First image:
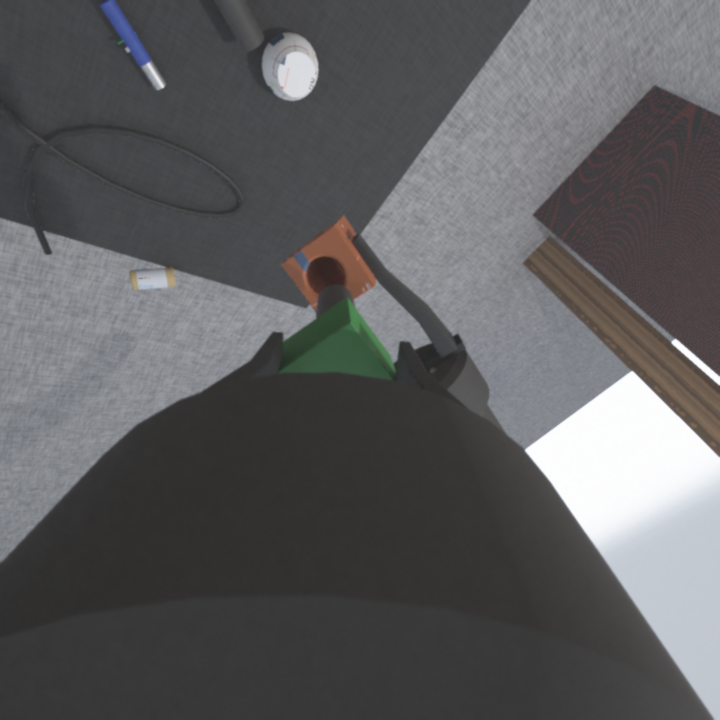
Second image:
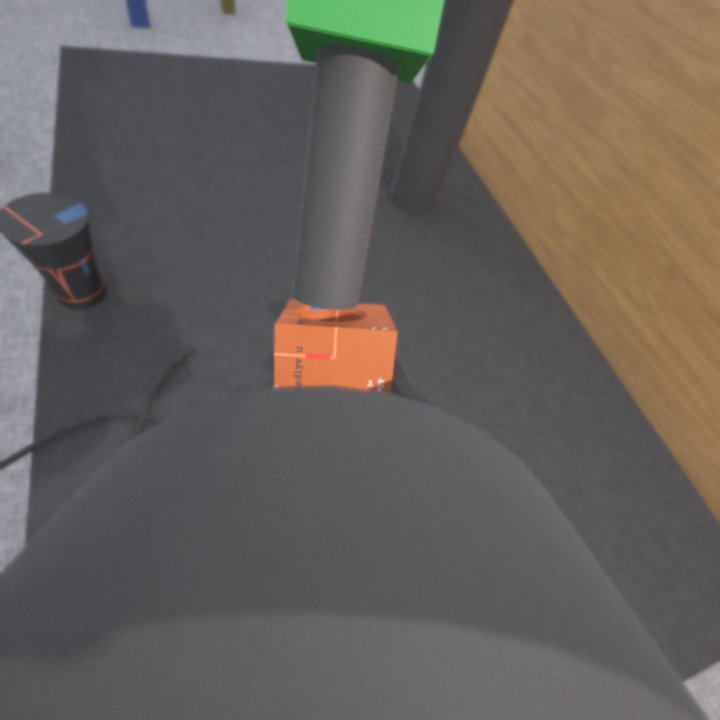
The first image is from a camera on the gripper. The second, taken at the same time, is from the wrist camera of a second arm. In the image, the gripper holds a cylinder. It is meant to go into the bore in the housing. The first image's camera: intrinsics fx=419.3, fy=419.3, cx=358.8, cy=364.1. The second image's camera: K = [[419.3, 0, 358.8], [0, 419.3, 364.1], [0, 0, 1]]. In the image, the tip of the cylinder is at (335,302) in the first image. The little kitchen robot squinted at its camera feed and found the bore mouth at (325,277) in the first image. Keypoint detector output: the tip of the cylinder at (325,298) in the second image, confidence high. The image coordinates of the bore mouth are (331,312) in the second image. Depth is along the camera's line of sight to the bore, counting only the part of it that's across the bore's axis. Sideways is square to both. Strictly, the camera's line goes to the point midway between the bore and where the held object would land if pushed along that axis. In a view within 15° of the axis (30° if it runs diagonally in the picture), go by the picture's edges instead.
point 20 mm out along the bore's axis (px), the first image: (320,285)
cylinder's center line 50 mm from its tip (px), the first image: (337,335)
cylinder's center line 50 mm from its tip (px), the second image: (349,124)
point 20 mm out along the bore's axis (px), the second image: (334,256)
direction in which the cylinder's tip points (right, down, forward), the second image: [-0.17, 0.90, 0.41]
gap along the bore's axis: 7.7 mm
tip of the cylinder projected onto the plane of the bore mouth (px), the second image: (324,322)
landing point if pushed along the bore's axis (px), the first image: (337,299)
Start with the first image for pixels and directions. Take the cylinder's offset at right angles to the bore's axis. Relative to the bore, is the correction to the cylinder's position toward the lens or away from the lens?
Toward the lens
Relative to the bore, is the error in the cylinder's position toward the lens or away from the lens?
Away from the lens
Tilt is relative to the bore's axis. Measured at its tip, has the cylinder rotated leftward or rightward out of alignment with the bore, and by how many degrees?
Leftward, 7°
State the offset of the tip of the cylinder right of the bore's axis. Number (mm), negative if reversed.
11.8
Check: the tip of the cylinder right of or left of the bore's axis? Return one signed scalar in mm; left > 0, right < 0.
-11.8
